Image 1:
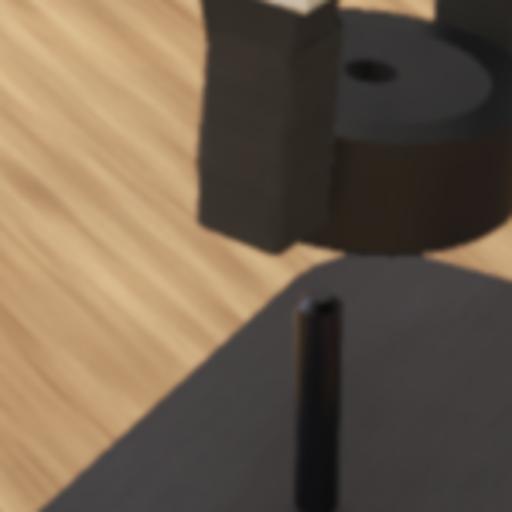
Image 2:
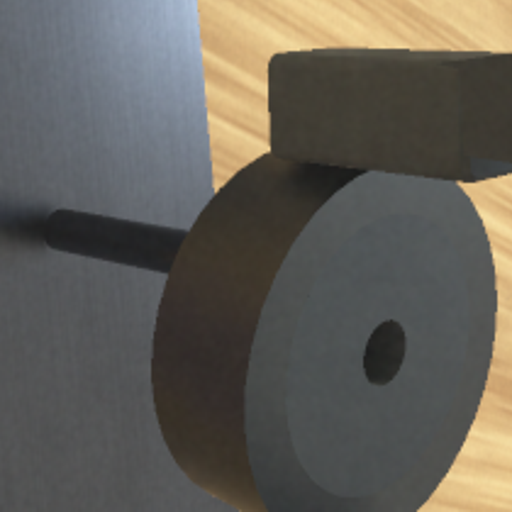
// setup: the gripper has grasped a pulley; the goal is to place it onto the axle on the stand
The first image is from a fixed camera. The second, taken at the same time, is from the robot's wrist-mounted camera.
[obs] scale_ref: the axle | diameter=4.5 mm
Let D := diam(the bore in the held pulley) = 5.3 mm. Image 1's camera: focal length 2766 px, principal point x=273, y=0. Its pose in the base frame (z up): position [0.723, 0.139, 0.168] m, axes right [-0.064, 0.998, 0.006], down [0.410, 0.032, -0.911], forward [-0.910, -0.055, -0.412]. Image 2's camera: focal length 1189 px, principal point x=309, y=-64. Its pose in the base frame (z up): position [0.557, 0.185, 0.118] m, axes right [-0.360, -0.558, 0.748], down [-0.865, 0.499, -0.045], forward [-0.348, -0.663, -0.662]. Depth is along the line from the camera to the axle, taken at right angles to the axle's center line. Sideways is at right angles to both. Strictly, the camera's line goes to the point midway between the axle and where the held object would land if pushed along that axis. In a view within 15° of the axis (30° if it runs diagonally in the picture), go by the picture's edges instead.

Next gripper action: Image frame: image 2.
Tilt the pulley's rear end 5° up in the image, pivoting on its leading end. Move the pulley 0.36 cm up in the image and 0.09 cm away from the camera. Then push it straight on.
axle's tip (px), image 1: x=319, y=294
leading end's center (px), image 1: x=357, y=183
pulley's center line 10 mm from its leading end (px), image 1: x=368, y=87
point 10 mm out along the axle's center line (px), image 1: x=321, y=202
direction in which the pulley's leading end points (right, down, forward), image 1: [-0.09, 0.92, 0.38]
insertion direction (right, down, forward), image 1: [-0.01, 0.91, 0.41]
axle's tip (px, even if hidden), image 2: x=212, y=258
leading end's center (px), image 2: x=285, y=315
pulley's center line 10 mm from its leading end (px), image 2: x=370, y=347
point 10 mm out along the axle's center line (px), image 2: x=289, y=273
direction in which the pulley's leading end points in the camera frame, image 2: [-0.71, -0.03, 0.70]
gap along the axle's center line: 1.13 cm
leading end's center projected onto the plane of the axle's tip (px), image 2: x=197, y=296
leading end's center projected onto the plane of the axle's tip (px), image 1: x=355, y=287
